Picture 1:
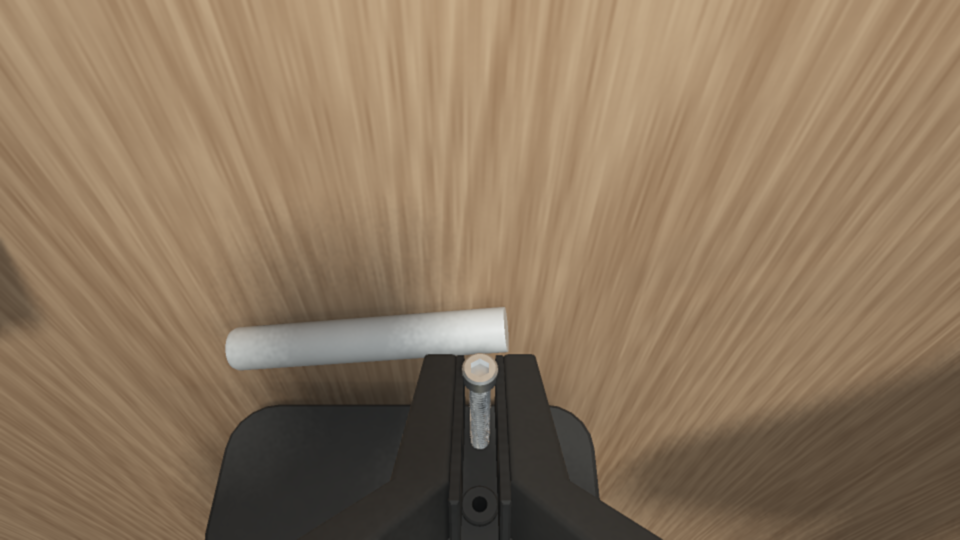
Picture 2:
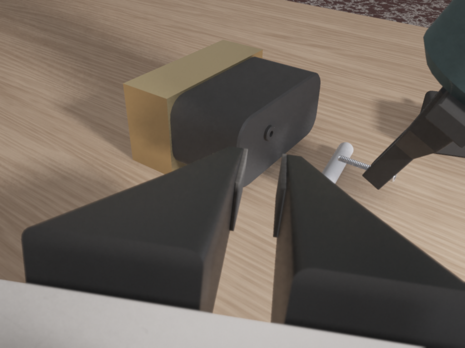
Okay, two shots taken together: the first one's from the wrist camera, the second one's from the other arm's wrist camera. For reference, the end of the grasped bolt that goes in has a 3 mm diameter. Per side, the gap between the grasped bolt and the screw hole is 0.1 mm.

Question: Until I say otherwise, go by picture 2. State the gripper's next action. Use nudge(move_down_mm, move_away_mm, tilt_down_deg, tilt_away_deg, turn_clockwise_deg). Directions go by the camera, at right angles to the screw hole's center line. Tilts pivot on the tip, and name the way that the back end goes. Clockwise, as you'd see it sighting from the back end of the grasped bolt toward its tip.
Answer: nudge(0.0, 0.0, 0, 0, 0)
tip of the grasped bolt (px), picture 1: (479, 440)
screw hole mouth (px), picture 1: (479, 504)
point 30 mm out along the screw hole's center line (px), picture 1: (479, 453)
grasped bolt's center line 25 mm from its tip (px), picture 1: (479, 370)
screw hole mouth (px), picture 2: (271, 133)
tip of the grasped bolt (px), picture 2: (339, 157)
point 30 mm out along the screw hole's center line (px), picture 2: (327, 153)
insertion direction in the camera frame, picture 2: [-0.82, -0.34, 0.47]
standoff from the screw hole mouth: 36 mm
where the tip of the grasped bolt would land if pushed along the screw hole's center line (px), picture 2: (271, 133)
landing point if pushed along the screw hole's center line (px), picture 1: (479, 504)
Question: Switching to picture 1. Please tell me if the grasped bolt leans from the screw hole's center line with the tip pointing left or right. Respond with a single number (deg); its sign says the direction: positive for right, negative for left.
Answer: 0
